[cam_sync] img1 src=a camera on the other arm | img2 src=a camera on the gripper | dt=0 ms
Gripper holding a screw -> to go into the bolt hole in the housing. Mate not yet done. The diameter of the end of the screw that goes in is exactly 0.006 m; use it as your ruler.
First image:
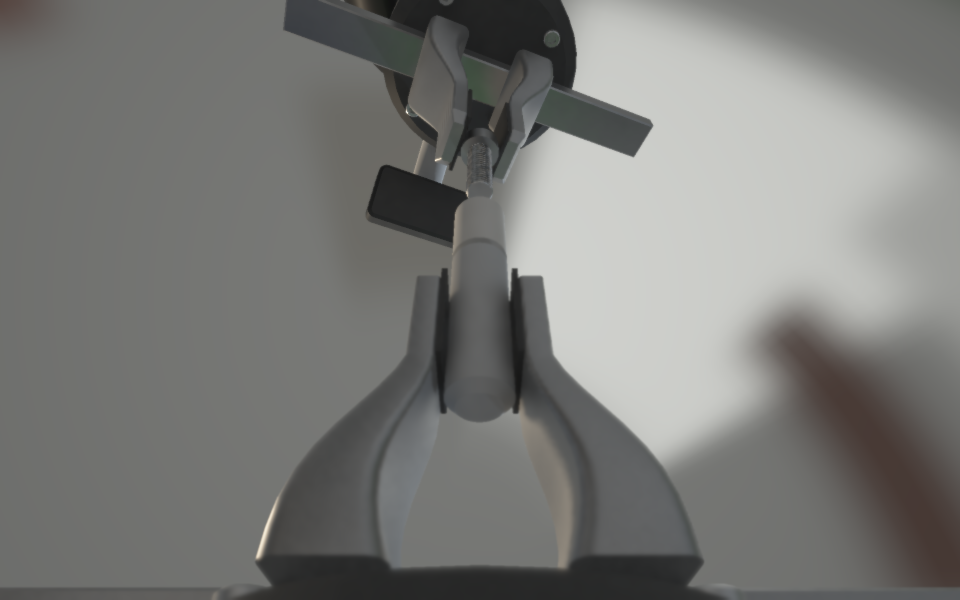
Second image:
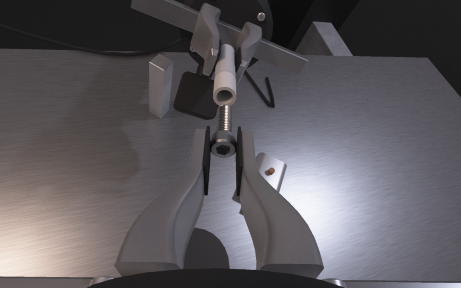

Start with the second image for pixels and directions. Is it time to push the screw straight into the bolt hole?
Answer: Yes. It's lined up and straight, so guide it straight in.
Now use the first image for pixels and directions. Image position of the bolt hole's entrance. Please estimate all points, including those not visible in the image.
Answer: (479, 217)
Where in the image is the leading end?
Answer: (479, 193)
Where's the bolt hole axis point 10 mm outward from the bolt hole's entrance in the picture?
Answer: (479, 192)
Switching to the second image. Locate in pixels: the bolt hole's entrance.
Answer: (224, 97)
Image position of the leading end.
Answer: (224, 110)
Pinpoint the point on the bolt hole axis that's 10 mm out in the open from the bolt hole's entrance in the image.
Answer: (224, 110)
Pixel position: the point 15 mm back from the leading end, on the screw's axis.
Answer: (223, 134)
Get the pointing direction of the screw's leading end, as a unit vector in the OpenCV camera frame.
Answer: [0.00, -0.68, 0.73]
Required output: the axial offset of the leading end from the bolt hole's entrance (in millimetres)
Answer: 10
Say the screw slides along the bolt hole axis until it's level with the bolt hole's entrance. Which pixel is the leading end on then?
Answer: (224, 97)
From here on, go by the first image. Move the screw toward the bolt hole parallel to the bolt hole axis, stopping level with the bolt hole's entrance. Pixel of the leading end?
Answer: (479, 217)
